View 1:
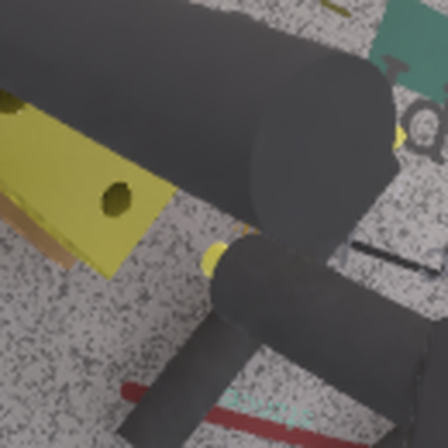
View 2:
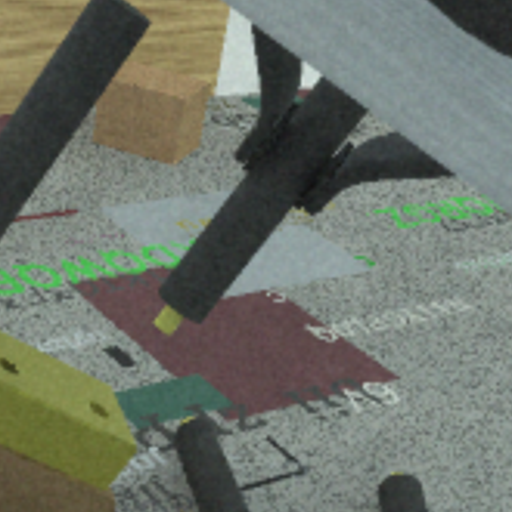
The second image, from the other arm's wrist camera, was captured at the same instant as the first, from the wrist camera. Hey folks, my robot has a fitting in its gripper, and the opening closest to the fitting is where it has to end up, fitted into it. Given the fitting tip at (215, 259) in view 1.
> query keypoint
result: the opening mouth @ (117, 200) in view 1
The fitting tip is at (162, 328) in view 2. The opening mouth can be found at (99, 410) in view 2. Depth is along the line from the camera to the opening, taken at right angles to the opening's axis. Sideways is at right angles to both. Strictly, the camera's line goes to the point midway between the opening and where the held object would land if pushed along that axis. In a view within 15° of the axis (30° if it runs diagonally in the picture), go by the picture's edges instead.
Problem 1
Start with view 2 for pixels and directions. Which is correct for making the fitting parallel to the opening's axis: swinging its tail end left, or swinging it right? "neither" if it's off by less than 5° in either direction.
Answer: neither

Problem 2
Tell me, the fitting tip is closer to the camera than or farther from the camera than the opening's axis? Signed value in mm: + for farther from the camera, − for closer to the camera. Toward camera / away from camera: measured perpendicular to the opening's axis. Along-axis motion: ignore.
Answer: -0.1
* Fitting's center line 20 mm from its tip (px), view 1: (324, 322)
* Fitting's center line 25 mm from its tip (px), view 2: (234, 235)
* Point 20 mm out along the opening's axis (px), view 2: (153, 340)
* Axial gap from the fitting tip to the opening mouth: 23.5 mm
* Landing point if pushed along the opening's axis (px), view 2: (99, 409)
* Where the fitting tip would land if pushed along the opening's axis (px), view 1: (116, 200)
